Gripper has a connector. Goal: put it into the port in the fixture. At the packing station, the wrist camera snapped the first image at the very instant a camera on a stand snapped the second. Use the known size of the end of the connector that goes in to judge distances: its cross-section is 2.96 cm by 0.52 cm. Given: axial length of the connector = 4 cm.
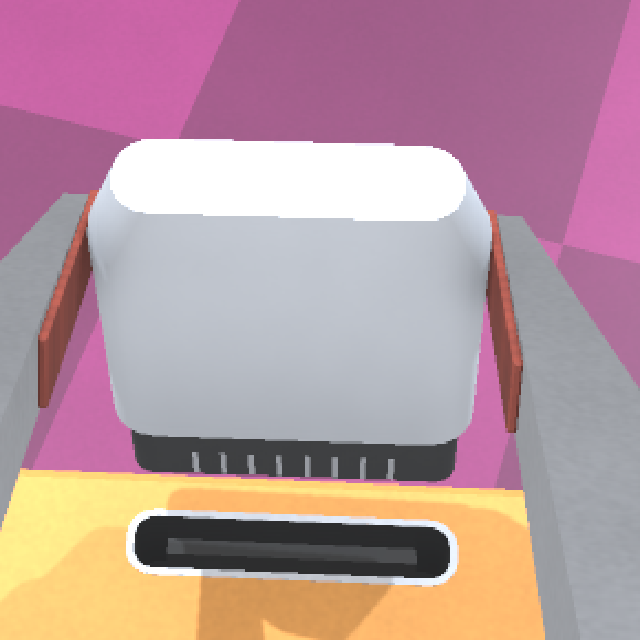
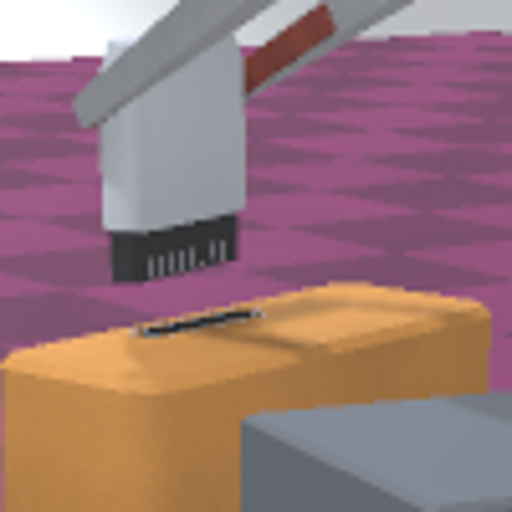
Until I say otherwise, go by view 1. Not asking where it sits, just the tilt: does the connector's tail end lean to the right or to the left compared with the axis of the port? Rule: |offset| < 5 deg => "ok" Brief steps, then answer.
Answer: Leading end at (294, 453)
30 mm back along its center line: (289, 260)
If it were straight, that would be at (302, 260)
The difference has a component of 13.2 px to the left
At about 12.4 px/mm, that's 13.2 / 12.4 = 1.1 mm
Its tail end leans asin(1.1 / 30) = 2° that way, so its leading end points to the right
=> ok
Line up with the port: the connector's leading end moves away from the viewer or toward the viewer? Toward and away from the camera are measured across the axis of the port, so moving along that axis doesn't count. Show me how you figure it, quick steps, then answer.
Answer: View 1: leading end at (294, 453), port at (292, 547)
View 2: leading end at (176, 270), port at (199, 322)
Let g be the gap along the axis, d the offset away from view 1's camera, and s the offset to the right in view 1
s ≈ -0.1 mm
In view 1 it looks 8.6 mm out along the axis: 0.48 g + 0.88 d = 8.6
In view 2 it looks 9.0 mm out along the axis: 0.98 g + 0.12 d + 0.14 s = 9.0
Solving: g = 8.6 mm, d = 5.1 mm
=> Toward
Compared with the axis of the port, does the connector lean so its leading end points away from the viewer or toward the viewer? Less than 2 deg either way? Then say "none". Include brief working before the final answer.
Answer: If it were straight, the connector would be seen about 31° from end-on
It's seen about 31° from end-on
Its tail end leans 31 - 31 = 0°
=> none
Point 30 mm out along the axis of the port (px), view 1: (299, 372)
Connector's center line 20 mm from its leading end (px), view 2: (174, 154)
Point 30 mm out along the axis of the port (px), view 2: (199, 148)
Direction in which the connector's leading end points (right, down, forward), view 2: [0.02, 0.95, 0.31]
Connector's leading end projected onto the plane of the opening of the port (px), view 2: (176, 319)
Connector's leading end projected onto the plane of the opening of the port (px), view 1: (292, 500)
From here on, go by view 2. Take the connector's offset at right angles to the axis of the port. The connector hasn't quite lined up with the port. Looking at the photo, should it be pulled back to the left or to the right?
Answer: It should be pulled back to the right.
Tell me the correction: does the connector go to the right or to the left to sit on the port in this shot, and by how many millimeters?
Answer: To the right, 3.9 millimeters
